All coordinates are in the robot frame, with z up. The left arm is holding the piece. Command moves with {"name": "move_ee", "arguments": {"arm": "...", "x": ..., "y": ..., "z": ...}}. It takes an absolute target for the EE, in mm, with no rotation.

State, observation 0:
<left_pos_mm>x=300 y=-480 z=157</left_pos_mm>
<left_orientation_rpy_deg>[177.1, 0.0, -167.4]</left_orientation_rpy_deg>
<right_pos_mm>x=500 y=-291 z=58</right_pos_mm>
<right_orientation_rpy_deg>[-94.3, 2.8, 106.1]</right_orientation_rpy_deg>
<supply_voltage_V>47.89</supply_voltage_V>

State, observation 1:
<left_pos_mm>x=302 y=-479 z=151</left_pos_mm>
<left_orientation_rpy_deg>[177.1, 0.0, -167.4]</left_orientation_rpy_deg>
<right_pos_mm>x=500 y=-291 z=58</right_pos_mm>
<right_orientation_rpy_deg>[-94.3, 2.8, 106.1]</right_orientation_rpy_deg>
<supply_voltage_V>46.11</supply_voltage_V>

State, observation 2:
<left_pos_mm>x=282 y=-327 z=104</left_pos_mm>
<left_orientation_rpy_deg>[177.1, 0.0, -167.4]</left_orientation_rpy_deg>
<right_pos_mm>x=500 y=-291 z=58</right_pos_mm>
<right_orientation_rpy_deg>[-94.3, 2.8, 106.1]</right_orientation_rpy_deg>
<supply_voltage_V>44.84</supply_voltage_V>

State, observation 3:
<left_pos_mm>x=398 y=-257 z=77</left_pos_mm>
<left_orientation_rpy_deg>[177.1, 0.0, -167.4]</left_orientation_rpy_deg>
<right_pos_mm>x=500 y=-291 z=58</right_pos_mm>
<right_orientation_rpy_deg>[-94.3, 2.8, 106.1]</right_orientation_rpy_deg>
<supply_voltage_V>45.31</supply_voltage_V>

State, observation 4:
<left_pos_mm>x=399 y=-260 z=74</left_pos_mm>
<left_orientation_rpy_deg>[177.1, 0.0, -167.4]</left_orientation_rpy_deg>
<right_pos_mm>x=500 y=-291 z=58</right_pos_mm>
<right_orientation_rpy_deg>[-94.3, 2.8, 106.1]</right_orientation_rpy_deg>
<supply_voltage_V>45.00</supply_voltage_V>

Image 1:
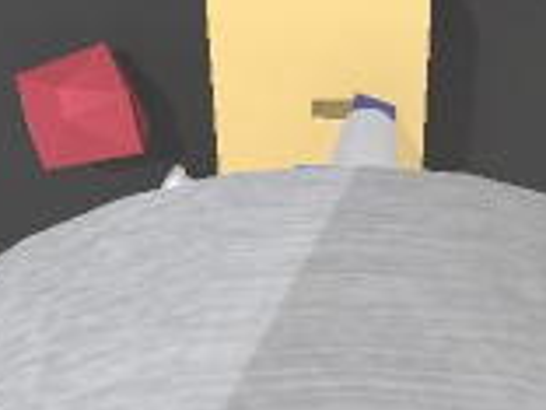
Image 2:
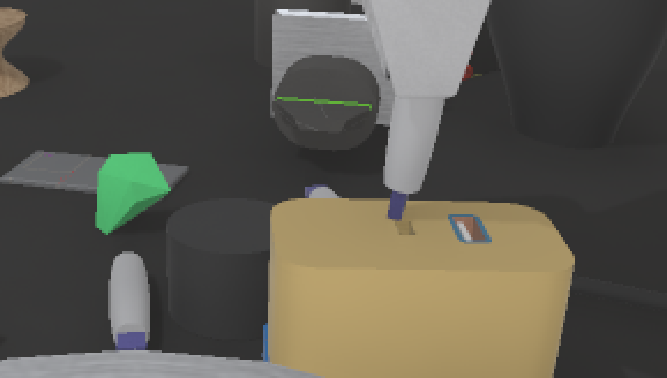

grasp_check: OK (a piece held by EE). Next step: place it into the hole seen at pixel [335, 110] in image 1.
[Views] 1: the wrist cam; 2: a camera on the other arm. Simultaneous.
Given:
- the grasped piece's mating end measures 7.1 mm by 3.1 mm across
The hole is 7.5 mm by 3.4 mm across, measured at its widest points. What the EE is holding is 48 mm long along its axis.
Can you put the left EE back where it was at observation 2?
{"name": "move_ee", "arguments": {"arm": "left", "x": 282, "y": -327, "z": 104}}
